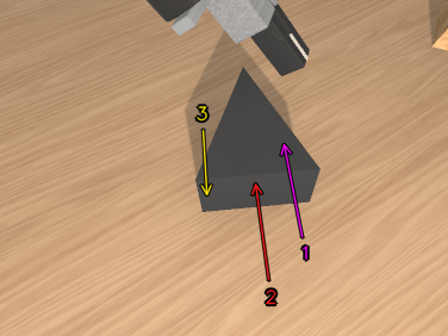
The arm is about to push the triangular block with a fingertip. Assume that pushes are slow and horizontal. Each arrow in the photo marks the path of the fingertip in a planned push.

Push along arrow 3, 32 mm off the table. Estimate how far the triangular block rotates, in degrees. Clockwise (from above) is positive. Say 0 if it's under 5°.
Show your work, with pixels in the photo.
The push goes from (203, 129) to (206, 194).
In the photo, it goes mostly down.
The center of mass is at (252, 153). Projected to the push's height, it's at (252, 140).
The push's line passes left of the center of mass.
Pushing down, left of the center of mass, turns it counterclockwise.
Answer: -15
